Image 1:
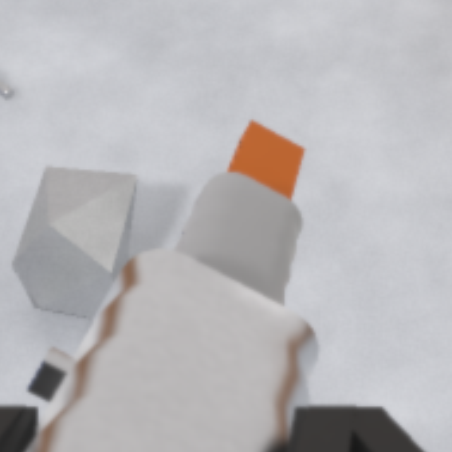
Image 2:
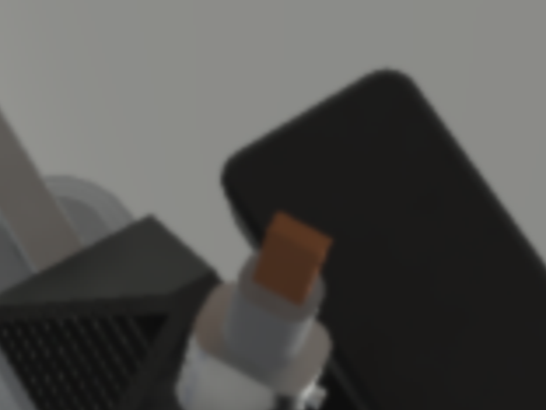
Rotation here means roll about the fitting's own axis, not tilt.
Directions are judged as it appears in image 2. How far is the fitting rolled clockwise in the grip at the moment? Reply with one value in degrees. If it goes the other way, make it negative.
-30.2
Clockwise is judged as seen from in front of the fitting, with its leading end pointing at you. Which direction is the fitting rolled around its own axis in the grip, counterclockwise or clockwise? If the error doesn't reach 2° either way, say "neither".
Counterclockwise
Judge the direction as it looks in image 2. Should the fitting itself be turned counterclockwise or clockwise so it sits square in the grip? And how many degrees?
Clockwise, 30.2°
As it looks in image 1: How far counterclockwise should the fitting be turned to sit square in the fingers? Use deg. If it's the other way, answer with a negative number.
30.2
